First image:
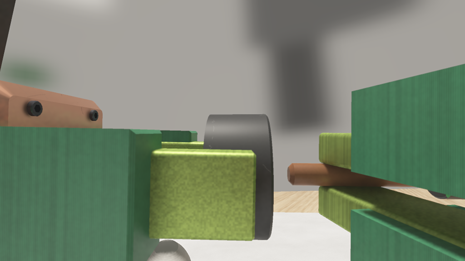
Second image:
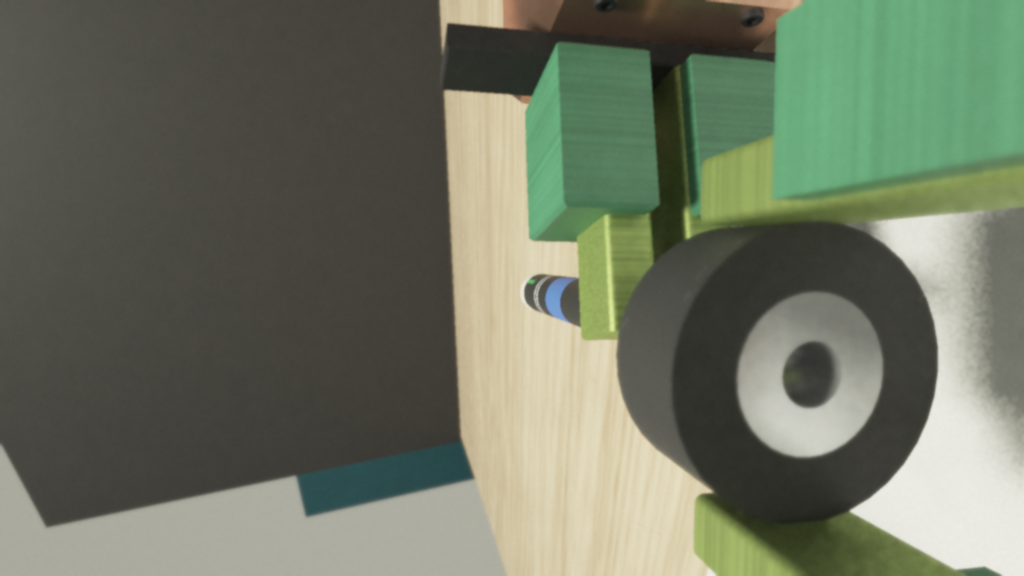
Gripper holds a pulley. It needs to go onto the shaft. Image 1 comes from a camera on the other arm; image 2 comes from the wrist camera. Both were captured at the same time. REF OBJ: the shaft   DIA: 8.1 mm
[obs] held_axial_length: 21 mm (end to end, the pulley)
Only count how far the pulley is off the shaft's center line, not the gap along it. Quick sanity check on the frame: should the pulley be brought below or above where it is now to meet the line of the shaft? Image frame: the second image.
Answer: Above
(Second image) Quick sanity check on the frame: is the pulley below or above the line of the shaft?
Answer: Below
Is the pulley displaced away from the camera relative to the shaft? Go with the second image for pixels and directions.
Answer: Yes
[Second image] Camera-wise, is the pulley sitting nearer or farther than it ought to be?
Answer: farther
